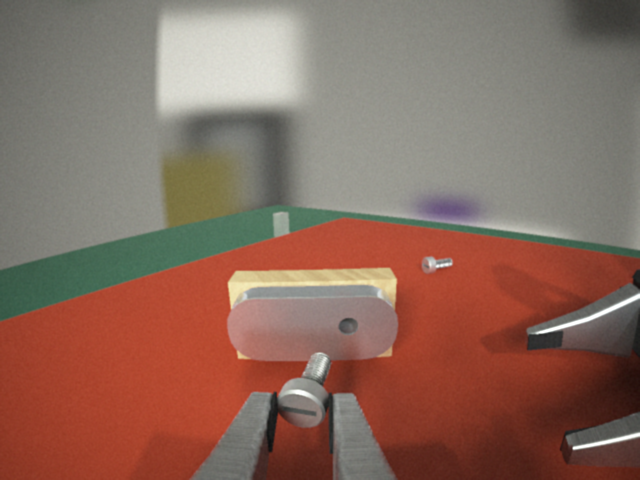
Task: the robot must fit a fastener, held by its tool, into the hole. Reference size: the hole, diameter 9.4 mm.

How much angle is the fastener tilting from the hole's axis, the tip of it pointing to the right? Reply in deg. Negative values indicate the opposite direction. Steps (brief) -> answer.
Tip at [320, 361]
20 mm back along its center line: [306, 395]
If it were straight, that would be at [321, 396]
The difference has a component of 14.7 px to the left
At about 3.24 px/mm, that's 14.7 / 3.24 = 4.5 mm
Its tail end leans asin(4.5 / 20) = 13° that way, so its tip points to the right
Answer: 13
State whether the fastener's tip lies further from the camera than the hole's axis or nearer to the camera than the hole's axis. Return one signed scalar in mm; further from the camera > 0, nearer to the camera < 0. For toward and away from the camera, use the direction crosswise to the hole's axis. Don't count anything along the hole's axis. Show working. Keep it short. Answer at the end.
Tip at [320, 361], hole at [348, 326]
Gap along the axis ≈ 38.2 mm
Pushed straight in, it lands at [320, 314]
Its miss has a component of 14.6 px nearer to the camera
Scale that way ≈ 1.91 px/mm
Offset = 14.6 / 1.91 = 7.6 mm
Answer: -7.6
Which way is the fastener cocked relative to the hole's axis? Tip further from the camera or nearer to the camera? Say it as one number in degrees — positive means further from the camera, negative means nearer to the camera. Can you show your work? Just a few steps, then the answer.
Tip at [320, 361]
20 mm back along its center line: [306, 395]
If it were straight, that would be at [321, 396]
The difference has a component of 1.0 px nearer to the camera
At about 2.42 px/mm, that's 1.0 / 2.42 = 0.4 mm
Its tail end leans asin(0.4 / 20) = 1° that way, so its tip points further from the camera
Answer: 1
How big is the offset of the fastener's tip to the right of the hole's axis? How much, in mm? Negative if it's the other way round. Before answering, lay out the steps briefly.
Tip at [320, 361], hole at [348, 326]
Gap along the axis ≈ 38.2 mm
Pushed straight in, it lands at [320, 314]
Its miss has a component of 26.7 px to the left
Scale that way ≈ 2.18 px/mm
Offset = 26.7 / 2.18 = 12.2 mm
Answer: -12.2
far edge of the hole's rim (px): [349, 335]
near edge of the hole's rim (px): [347, 317]
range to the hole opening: 16.3 cm
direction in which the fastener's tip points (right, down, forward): [0.23, -0.24, 0.94]
